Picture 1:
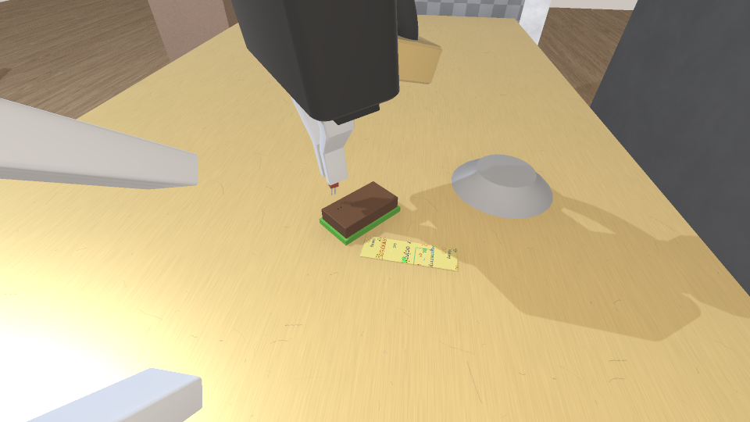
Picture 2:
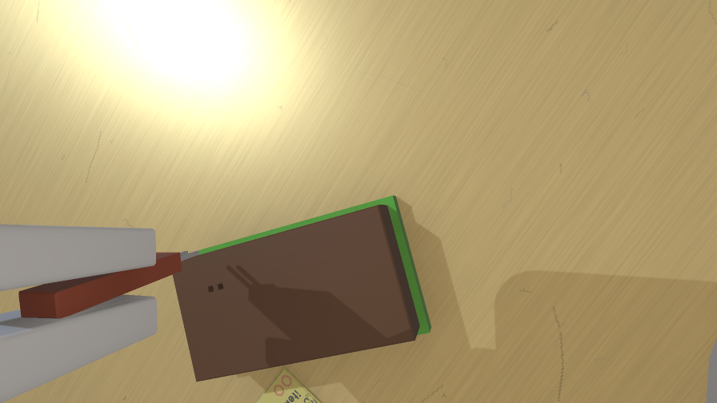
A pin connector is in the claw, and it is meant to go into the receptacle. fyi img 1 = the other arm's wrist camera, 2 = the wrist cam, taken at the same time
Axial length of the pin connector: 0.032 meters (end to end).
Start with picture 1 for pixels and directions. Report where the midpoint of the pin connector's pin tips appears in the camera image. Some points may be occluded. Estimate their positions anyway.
[333, 194]
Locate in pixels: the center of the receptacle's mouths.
[339, 207]
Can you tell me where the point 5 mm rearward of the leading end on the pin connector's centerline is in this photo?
[333, 189]
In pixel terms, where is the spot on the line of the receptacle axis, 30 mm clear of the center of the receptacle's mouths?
[337, 173]
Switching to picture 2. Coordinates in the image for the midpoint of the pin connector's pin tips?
[192, 252]
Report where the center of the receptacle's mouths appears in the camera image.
[215, 288]
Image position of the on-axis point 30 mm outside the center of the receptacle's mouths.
[94, 328]
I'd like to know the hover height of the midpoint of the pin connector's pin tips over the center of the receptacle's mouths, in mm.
7 mm
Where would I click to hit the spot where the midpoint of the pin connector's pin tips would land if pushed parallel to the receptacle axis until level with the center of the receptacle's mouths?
[211, 249]
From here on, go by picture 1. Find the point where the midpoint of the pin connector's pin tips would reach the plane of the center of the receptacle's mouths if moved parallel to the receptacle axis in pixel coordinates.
[333, 201]
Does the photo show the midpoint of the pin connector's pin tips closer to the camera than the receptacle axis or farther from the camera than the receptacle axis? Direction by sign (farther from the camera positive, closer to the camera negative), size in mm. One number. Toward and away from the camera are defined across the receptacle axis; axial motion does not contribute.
+8
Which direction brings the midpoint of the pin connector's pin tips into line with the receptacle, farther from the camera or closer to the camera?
closer
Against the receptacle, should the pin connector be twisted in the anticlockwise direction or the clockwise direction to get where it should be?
anticlockwise
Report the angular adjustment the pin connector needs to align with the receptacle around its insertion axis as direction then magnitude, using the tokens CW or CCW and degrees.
CCW 13
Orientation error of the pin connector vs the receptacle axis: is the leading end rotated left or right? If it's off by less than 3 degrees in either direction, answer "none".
left
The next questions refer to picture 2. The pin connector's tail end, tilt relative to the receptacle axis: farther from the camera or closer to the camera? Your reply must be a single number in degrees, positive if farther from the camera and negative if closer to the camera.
-2
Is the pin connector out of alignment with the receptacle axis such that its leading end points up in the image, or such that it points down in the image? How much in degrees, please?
up, 6 degrees
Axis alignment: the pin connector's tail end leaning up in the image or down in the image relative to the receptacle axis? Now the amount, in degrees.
down, 6 degrees
